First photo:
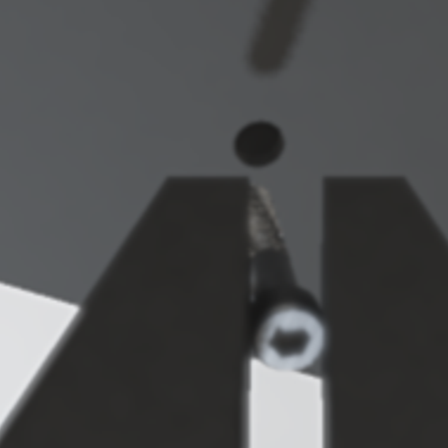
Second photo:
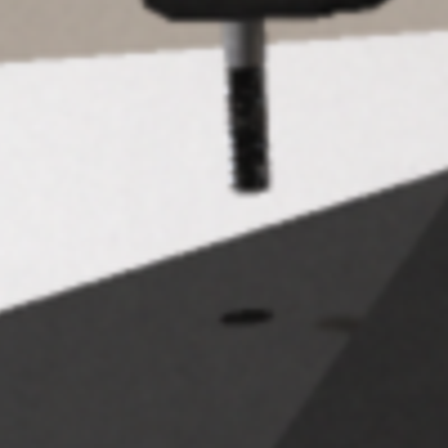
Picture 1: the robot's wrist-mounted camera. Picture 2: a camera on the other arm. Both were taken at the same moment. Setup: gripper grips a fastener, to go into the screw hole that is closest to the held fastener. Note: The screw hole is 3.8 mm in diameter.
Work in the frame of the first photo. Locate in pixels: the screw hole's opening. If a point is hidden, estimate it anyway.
[259, 144]
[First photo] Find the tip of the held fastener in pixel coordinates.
[249, 203]
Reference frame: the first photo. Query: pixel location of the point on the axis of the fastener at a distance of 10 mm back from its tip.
[270, 274]
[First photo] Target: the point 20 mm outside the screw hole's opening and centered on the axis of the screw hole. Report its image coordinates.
[304, 291]
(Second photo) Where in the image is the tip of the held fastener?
[250, 189]
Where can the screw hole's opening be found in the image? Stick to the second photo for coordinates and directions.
[246, 317]
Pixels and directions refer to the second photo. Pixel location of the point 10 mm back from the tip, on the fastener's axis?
[244, 48]
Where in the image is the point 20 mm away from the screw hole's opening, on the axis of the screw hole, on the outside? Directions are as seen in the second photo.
[223, 35]
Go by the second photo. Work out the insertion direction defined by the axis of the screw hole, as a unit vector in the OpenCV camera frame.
[0.03, 0.97, 0.23]
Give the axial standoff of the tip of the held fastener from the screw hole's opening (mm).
8.7 mm
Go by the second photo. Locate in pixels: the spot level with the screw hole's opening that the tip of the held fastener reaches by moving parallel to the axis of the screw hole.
[260, 309]
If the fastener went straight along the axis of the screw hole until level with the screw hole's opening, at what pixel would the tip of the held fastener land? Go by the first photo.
[232, 143]
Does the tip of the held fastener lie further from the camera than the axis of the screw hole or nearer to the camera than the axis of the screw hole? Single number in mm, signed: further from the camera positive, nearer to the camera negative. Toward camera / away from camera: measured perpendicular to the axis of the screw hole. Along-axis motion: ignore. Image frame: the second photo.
1.7
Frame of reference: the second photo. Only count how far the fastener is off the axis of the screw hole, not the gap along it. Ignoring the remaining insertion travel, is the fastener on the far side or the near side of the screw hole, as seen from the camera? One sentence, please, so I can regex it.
It is on the far side.
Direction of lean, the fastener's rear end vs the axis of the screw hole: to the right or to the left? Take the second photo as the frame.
Right
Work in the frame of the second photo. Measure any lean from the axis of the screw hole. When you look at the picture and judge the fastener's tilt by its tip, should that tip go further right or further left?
The tip should go further right.
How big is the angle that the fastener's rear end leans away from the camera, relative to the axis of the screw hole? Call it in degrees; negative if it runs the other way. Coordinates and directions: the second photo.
-1
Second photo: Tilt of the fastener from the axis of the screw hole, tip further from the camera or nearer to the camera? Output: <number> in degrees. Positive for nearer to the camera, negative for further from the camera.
-1
